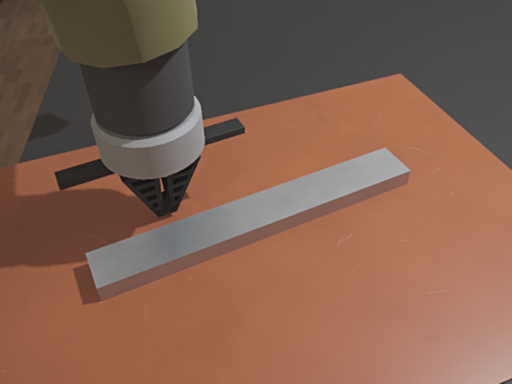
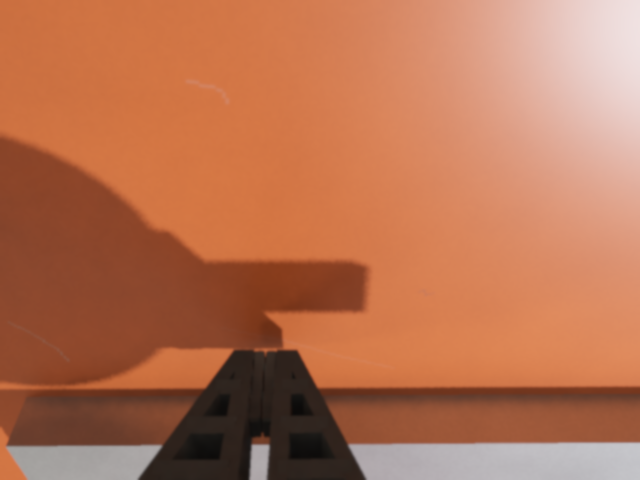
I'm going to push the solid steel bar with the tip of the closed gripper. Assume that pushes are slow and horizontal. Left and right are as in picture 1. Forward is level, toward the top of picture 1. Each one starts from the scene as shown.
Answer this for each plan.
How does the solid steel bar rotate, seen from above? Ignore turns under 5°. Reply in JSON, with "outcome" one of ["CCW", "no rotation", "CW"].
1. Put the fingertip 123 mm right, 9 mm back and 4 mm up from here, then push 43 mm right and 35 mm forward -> {"outcome": "no rotation"}
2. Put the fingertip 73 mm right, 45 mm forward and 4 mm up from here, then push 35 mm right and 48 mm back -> {"outcome": "CW"}
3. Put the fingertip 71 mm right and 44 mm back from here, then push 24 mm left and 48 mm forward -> {"outcome": "CW"}
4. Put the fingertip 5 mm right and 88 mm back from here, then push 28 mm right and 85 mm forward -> {"outcome": "CW"}
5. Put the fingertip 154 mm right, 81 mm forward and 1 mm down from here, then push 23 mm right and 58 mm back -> {"outcome": "CW"}
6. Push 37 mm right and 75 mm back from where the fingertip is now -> {"outcome": "CCW"}
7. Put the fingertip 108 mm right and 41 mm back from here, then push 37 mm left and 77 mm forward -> {"outcome": "CCW"}
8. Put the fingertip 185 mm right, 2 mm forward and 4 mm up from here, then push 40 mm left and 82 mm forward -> {"outcome": "CCW"}
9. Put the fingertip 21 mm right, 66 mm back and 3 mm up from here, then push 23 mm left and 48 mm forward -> {"outcome": "CW"}
